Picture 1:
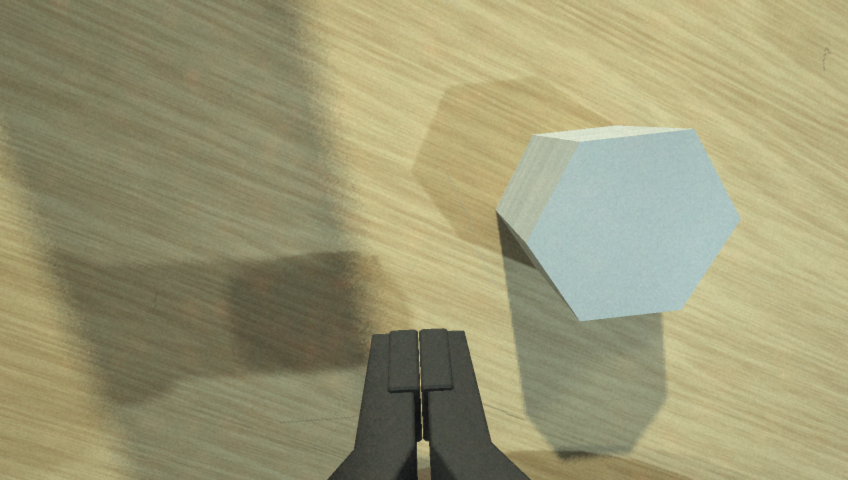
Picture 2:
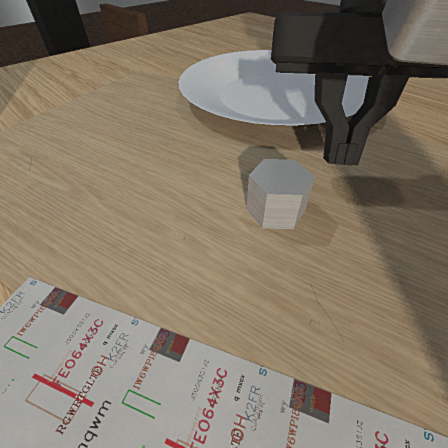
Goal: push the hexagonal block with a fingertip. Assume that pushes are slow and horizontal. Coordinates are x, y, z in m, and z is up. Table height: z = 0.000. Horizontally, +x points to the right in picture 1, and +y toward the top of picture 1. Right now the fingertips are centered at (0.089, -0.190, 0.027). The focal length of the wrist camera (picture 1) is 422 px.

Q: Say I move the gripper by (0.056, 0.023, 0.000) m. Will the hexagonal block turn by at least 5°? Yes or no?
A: Yes

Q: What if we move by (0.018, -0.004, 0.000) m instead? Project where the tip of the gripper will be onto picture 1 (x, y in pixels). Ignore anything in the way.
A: (487, 372)

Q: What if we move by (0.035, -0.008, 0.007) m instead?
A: (561, 400)

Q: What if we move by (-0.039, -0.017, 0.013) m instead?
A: (252, 455)

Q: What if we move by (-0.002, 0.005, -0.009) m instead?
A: (411, 323)
